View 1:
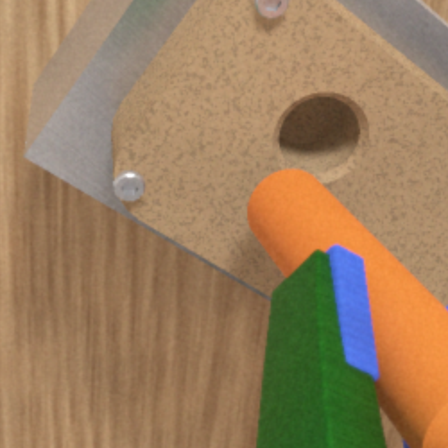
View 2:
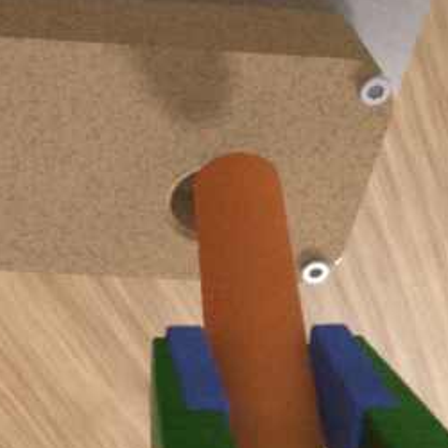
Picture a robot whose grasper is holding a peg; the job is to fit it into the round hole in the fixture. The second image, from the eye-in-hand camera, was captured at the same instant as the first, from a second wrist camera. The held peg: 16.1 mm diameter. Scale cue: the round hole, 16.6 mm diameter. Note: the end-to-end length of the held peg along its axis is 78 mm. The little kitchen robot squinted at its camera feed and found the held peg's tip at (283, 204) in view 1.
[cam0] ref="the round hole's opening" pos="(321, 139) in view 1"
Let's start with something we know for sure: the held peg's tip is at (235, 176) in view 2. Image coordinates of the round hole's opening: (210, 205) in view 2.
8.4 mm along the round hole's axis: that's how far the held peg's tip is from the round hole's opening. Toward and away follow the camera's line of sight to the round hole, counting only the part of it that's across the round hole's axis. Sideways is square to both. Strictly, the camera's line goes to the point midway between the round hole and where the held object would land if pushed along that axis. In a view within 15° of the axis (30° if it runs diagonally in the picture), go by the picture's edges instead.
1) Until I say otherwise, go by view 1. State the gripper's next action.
Tilt the peg's tail end 10° left, pivoting on its leading end. Move the peg 12.0 mm right and 5.1 mm closer to the camera. Then guide it straight in.
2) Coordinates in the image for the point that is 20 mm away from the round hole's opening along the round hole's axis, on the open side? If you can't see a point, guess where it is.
(344, 184)
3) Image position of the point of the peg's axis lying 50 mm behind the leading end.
(392, 331)
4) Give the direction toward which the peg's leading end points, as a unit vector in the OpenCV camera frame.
[-0.30, -0.46, 0.84]
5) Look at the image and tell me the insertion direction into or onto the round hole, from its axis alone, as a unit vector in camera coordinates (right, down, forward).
[-0.16, -0.54, 0.82]
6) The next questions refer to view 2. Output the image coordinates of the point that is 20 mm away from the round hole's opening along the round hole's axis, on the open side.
(227, 267)
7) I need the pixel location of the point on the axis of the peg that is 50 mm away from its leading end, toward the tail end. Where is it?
(261, 400)
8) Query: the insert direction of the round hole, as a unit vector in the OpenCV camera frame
[-0.01, -0.60, 0.80]
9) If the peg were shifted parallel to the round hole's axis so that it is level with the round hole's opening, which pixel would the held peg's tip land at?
(228, 152)
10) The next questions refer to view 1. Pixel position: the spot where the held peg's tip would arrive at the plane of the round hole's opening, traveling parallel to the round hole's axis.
(276, 184)
